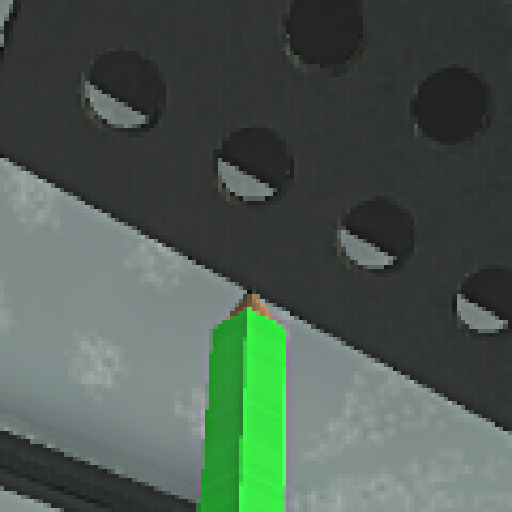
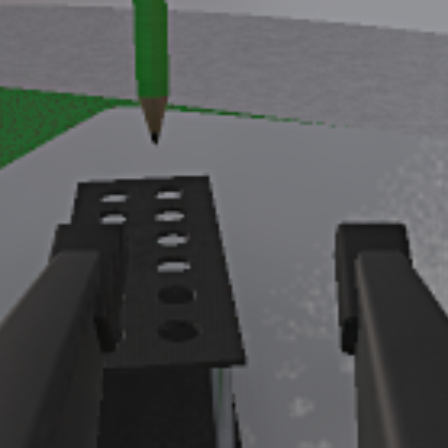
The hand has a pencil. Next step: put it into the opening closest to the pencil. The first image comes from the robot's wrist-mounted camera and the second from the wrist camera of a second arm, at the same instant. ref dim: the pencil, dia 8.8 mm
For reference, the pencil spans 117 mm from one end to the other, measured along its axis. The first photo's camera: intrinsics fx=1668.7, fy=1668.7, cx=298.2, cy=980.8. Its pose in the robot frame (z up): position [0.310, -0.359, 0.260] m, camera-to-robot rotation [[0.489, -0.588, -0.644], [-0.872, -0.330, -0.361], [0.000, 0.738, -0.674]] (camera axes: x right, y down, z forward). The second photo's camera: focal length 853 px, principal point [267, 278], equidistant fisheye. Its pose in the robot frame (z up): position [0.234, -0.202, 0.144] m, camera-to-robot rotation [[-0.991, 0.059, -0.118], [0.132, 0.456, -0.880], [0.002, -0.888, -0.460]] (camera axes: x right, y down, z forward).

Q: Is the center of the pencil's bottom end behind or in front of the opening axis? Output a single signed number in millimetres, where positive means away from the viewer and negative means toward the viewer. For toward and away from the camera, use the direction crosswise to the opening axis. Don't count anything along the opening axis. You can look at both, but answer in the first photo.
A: -3.3
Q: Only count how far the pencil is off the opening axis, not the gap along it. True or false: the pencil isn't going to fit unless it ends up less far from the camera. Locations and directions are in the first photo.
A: False
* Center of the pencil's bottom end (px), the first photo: [251, 292]
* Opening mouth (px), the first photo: [253, 167]
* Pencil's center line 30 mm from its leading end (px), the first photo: [245, 434]
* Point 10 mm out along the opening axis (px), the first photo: [251, 200]
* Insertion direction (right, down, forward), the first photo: [0.00, -0.74, 0.67]
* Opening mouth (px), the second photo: [176, 294]
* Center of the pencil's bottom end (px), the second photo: [155, 144]
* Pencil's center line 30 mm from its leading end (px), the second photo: [150, 21]
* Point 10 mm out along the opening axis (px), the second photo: [174, 260]
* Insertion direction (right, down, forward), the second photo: [0.00, 0.89, 0.46]
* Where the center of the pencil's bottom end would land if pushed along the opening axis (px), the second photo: [164, 297]
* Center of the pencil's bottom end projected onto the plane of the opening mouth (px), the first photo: [257, 140]
